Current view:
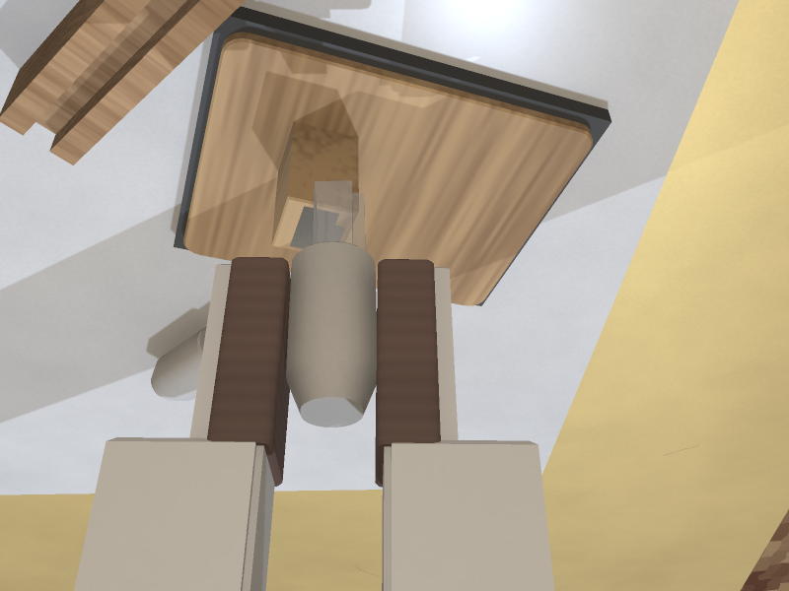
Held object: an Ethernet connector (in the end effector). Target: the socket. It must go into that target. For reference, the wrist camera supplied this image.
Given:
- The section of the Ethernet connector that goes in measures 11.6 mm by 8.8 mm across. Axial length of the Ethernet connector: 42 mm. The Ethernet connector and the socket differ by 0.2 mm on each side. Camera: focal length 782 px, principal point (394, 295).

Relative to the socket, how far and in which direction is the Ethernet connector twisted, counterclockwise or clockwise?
It's twisted 18° counterclockwise.
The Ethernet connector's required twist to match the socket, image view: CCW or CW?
CW
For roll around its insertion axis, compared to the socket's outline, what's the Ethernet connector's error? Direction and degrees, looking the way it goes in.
Counterclockwise 18°
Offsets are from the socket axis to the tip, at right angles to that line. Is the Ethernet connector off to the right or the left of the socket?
It's off to the right.
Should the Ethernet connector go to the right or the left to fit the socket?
It should go to the left.
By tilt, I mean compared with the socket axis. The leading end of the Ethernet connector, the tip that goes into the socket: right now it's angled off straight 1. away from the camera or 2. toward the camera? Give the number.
2
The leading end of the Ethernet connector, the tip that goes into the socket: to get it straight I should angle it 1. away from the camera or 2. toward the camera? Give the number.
1
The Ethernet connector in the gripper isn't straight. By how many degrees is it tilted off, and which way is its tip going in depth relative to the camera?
5°, tip toward the camera
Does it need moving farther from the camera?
Yes.
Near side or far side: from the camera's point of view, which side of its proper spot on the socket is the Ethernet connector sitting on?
Near side
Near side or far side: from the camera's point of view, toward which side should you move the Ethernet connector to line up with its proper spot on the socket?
Far side
